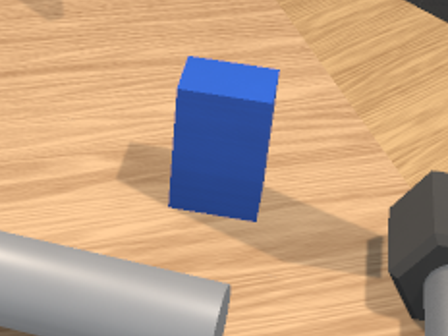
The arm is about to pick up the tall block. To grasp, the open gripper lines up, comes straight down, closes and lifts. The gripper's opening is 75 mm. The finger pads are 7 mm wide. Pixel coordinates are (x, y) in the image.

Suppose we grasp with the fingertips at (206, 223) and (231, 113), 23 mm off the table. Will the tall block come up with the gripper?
Yes.
